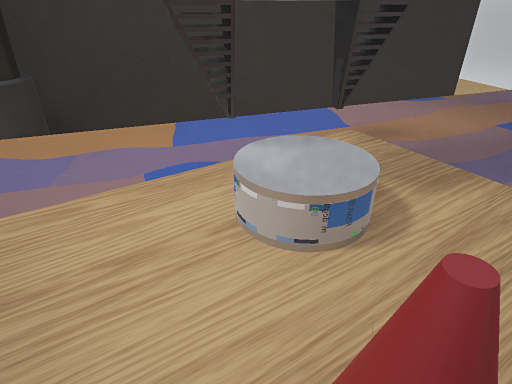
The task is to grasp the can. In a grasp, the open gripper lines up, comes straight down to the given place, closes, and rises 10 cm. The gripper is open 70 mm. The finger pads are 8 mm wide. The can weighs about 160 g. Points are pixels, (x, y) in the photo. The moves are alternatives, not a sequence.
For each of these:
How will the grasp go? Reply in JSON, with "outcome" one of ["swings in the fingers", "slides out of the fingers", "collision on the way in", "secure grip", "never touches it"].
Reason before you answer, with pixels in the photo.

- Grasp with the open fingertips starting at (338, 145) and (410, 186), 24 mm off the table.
Way in: clear.
Between the pads: nothing. They close 4 mm to the side of it.
Answer: {"outcome": "never touches it"}

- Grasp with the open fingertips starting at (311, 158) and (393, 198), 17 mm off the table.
Way in: a finger hits the can at (309, 135).
Answer: {"outcome": "collision on the way in"}
